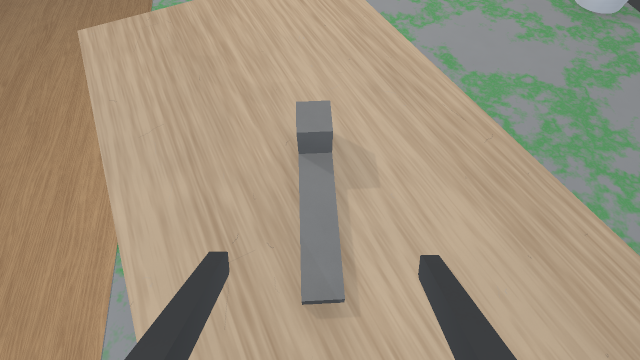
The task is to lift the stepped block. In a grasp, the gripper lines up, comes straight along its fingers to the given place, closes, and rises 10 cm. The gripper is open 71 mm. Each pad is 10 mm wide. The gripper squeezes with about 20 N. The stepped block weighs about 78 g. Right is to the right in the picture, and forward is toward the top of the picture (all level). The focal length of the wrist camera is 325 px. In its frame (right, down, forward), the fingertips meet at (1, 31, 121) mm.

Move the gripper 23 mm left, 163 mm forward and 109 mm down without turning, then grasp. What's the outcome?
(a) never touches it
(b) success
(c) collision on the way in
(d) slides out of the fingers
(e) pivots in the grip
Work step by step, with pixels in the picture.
Open fingertips: (259, 127) and (335, 127)
Their height above the table: 18 mm
Way in: clear.
The fingers overlap it by 34 mm from their tips.
Width at the pads: 34 mm
Once gripped, the pads press on it head-on.
Weight: about 78 g
Center of mass: (316, 173)
The pads can hold that.
Answer: b
